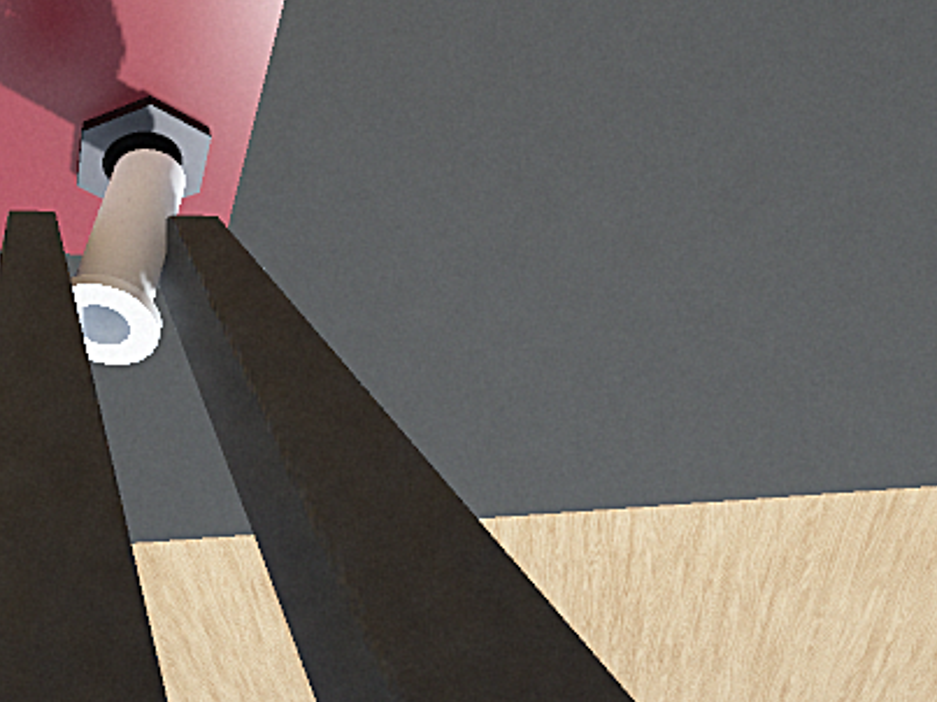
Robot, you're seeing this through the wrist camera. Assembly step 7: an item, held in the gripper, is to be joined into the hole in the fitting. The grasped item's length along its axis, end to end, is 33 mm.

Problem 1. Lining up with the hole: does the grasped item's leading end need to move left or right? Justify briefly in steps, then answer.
Tip at [149, 177], hole at [141, 162]
Gap along the axis ≈ 7.6 mm
Pushed straight in, it lands at [146, 148]
Its miss has a component of 5.7 px right
Scale that way ≈ 6.37 px/mm
Offset = 5.7 / 6.37 = 0.9 mm
=> left
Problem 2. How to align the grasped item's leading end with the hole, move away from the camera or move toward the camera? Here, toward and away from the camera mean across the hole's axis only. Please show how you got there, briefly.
Tip at [149, 177], hole at [141, 162]
Gap along the axis ≈ 7.6 mm
Pushed straight in, it lands at [146, 148]
Its miss has a component of 13.9 px toward the camera
Scale that way ≈ 4.81 px/mm
Offset = 13.9 / 4.81 = 2.9 mm
=> away
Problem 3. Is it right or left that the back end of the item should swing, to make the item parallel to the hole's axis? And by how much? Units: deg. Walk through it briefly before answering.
Tip at [149, 177]
30 mm back along its center line: [106, 309]
If it were straight, that would be at [162, 319]
The difference has a component of 54.8 px left
At about 7.72 px/mm, that's 54.8 / 7.72 = 7.1 mm
Its back end leans asin(7.1 / 30) = 14° that way, so its tip points right
=> 14 degrees right
